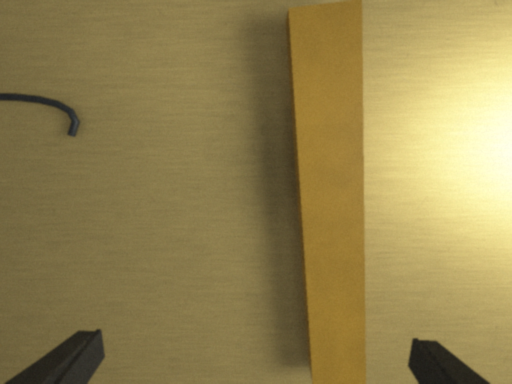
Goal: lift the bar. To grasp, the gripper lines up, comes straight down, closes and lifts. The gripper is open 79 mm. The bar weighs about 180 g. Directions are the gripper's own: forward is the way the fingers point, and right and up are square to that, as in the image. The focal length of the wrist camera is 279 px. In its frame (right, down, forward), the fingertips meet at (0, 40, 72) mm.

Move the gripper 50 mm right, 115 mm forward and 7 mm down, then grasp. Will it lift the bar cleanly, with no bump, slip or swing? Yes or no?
Yes
